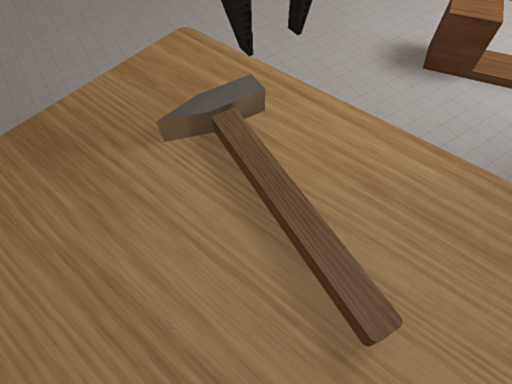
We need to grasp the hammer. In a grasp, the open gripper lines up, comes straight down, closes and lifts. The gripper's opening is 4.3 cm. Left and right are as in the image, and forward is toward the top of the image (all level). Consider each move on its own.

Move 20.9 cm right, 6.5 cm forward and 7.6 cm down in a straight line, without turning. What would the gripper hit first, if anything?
The stepped block

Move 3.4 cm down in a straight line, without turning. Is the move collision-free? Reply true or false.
true

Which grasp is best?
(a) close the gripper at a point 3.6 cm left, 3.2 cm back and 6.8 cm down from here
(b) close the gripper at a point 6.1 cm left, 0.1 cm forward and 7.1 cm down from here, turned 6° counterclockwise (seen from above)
(a)

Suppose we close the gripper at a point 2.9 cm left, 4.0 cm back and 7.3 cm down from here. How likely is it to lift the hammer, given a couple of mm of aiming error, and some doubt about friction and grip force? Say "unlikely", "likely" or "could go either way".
likely
